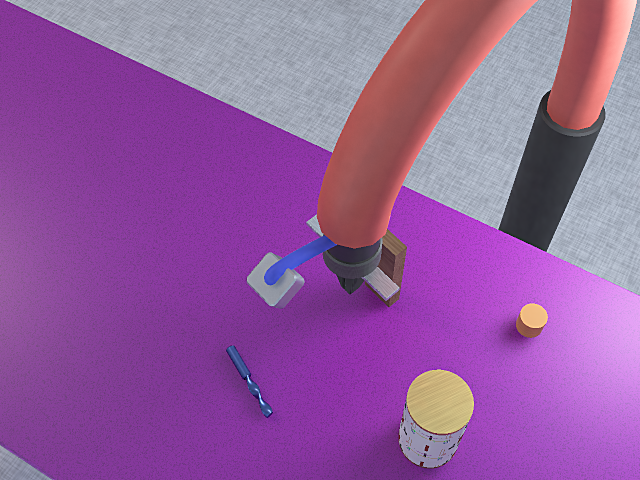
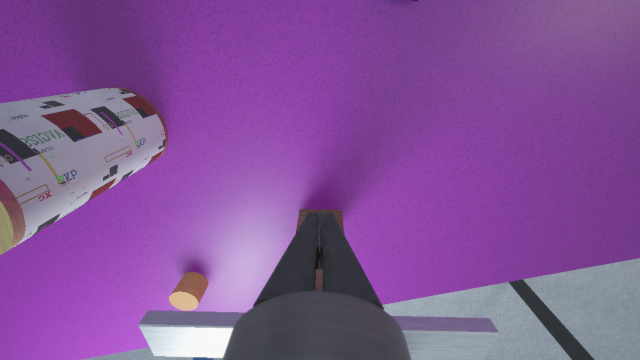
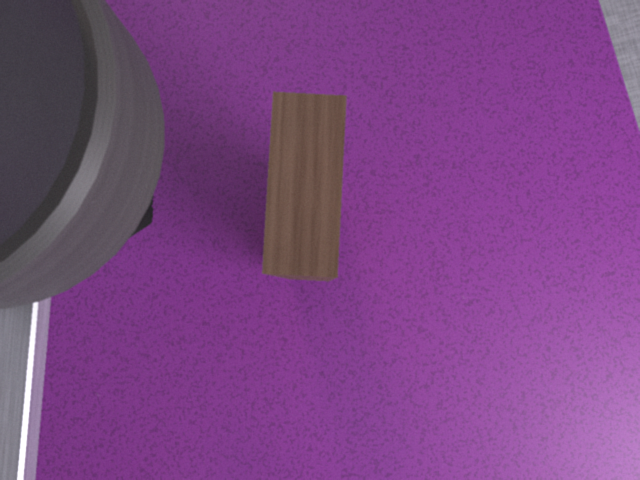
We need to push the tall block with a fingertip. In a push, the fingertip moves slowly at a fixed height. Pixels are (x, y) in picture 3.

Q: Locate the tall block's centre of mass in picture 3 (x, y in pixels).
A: [309, 215]
